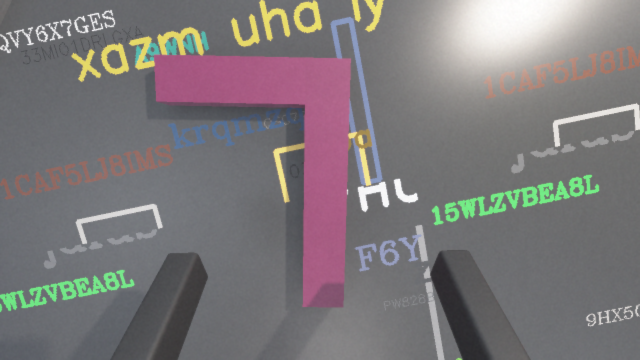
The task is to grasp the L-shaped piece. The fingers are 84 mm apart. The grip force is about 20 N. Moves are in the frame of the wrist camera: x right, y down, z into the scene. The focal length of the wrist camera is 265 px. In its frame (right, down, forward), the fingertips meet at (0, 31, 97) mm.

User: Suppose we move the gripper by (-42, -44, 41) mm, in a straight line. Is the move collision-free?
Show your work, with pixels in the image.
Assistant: Path of the gripper's tip: (319, 264) to (238, 154)
Height above the table: 52 mm to 6 mm
After 60 mm, a finger hits the L-shaped piece at (347, 180).
Answer: No
